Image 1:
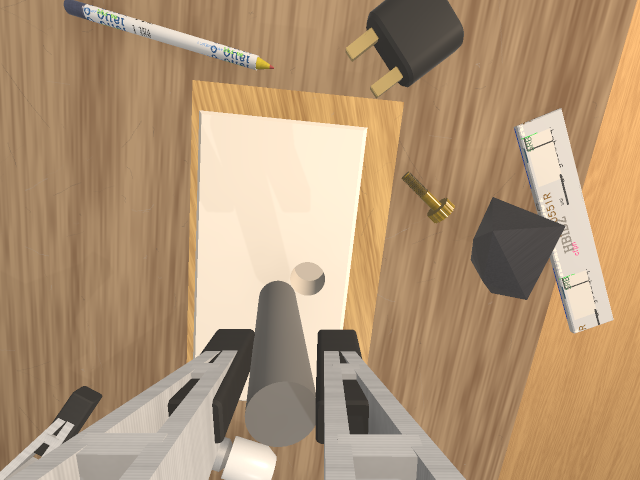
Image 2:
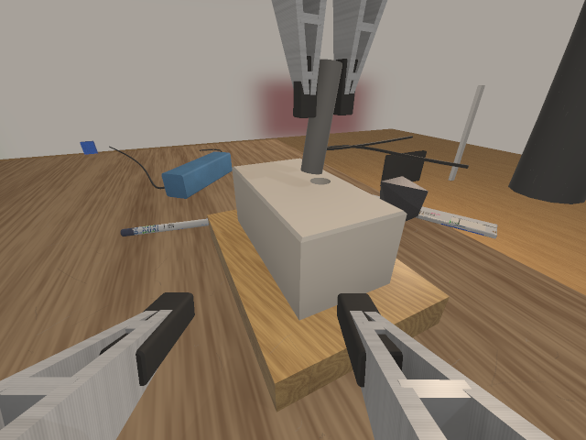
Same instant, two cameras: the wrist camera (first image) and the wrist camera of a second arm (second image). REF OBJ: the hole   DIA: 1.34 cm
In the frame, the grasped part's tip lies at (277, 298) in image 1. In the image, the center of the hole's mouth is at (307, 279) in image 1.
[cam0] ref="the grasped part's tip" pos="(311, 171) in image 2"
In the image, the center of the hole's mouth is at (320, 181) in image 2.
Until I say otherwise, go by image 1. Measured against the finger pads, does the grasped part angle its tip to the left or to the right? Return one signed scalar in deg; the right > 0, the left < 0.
-9
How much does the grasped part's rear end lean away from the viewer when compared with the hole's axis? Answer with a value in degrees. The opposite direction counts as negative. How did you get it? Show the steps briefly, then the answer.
If it were straight, the grasped part would be seen about 23° from end-on
It's seen about 21° from end-on
Its rear end leans 23 - 21 = 2° toward the viewer, so its tip points away from the viewer
=> -2
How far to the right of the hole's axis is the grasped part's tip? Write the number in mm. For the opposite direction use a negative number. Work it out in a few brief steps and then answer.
Tip at (277, 298), hole at (307, 279)
Gap along the axis ≈ 9.1 mm
Pushed straight in, it lands at (280, 289)
Its miss has a component of 23.0 px to the left
Scale that way ≈ 2.61 px/mm
Offset = 23.0 / 2.61 = 8.8 mm
=> -8.8
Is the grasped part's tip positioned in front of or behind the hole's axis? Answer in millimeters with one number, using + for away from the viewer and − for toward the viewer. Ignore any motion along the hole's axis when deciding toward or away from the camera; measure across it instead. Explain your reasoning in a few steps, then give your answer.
Image 1: tip at (277, 298), hole at (307, 279)
Image 2: tip at (311, 171), hole at (320, 181)
Let g be the gap along the axis, d the offset away from image 1's camera, and s the offset to the right in image 1
s ≈ -8.8 mm
In image 1 it looks 8.3 mm out along the axis: 0.31 g + 0.94 d + 0.12 s = 8.3
In image 2 it looks 5.3 mm out along the axis: 0.94 g - 0.31 d + 0.13 s = 5.3
Solving: g = 9.1 mm, d = 6.9 mm
=> 6.9
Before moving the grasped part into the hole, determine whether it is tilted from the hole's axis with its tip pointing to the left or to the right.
left
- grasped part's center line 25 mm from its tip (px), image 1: (278, 331)
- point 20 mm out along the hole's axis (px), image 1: (304, 298)
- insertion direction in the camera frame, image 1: [0.01, -0.18, 0.98]
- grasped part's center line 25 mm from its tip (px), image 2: (318, 127)
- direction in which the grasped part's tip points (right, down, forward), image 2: [-0.14, 0.91, 0.40]
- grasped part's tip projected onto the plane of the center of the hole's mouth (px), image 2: (310, 185)
